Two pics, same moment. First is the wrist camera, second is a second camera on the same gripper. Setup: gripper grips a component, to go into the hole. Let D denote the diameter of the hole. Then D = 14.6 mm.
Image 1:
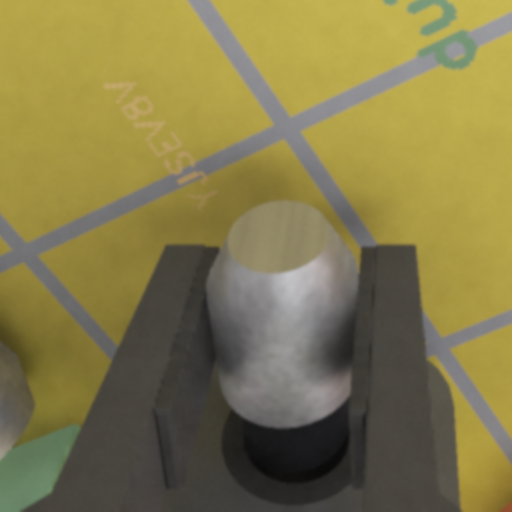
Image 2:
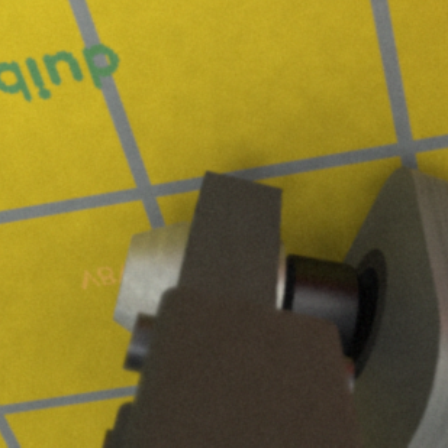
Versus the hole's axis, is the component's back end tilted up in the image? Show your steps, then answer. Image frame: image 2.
Tip at (355, 313)
30 mm back along its center line: (164, 283)
If it were straight, that would be at (171, 257)
The difference has a component of 26.7 px down in the image
At about 7.18 px/mm, that's 26.7 / 7.18 = 3.7 mm
Its back end leans asin(3.7 / 30) = 7° that way, so its tip points up in the image
=> no

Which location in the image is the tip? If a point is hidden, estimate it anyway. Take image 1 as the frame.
(297, 432)

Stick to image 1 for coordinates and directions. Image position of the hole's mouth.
(297, 435)

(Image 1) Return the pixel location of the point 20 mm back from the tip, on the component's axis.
(288, 330)

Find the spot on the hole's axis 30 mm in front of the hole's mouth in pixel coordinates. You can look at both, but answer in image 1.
(306, 262)

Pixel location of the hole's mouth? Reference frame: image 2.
(360, 314)

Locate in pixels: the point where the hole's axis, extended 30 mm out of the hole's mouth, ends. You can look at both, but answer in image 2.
(176, 258)

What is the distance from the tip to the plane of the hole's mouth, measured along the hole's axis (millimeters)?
0.7

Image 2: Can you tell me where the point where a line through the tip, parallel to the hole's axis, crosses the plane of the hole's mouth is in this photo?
(360, 314)

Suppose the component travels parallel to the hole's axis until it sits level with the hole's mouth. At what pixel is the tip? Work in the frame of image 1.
(297, 436)

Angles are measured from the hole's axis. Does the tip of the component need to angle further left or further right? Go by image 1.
Further left

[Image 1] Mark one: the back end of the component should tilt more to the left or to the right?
right
